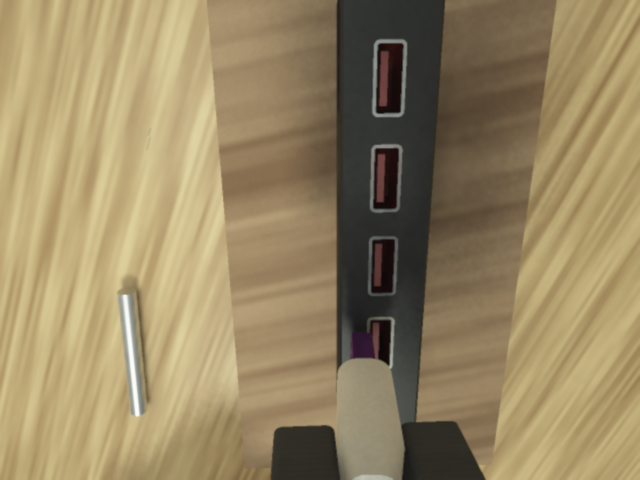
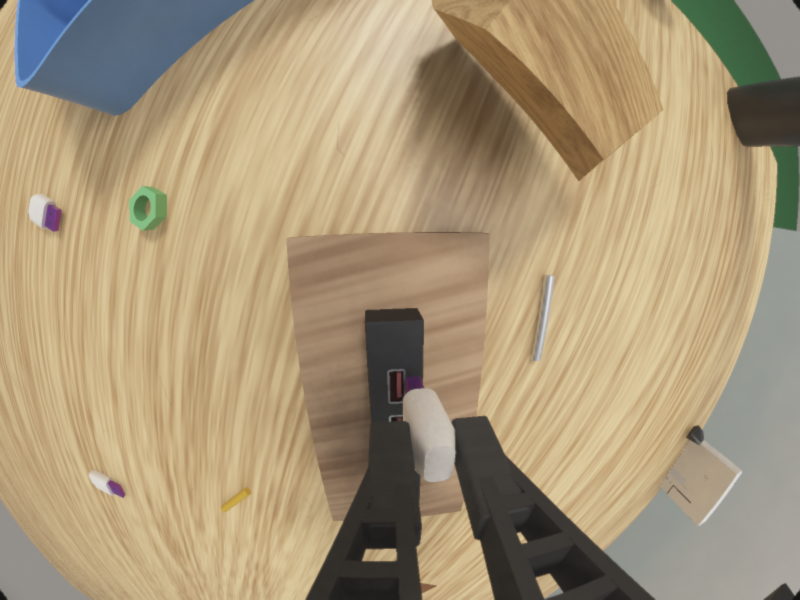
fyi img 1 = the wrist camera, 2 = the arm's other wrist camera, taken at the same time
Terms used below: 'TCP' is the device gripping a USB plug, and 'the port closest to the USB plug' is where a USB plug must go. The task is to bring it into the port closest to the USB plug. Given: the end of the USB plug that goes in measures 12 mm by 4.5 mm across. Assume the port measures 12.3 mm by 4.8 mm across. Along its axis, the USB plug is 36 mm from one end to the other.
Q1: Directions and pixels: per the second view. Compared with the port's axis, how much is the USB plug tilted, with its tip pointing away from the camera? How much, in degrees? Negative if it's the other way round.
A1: 2

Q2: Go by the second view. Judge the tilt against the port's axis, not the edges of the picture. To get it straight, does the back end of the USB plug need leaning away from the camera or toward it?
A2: Away from the camera

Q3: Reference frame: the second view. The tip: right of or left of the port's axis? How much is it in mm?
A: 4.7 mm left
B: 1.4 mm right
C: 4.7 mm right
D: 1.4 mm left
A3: C

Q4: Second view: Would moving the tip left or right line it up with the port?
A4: left

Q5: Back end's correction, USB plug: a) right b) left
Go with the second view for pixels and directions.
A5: b
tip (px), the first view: [360, 355]
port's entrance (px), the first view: [379, 343]
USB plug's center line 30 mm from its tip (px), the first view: [369, 472]
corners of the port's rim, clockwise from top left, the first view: [369, 319], [391, 319], [389, 367], [368, 367]
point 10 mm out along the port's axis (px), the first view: [386, 370]
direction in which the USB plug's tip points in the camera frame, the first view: [0.04, -0.35, 0.94]
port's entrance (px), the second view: [396, 386]
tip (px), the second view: [412, 392]
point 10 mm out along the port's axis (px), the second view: [399, 402]
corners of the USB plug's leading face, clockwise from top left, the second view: [405, 376], [419, 375], [418, 407], [405, 408]
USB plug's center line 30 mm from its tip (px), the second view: [433, 450]
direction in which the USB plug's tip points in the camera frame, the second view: [-0.14, -0.21, 0.97]
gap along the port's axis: 4.4 mm
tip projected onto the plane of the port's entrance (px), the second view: [410, 385]
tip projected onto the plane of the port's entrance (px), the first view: [358, 344]
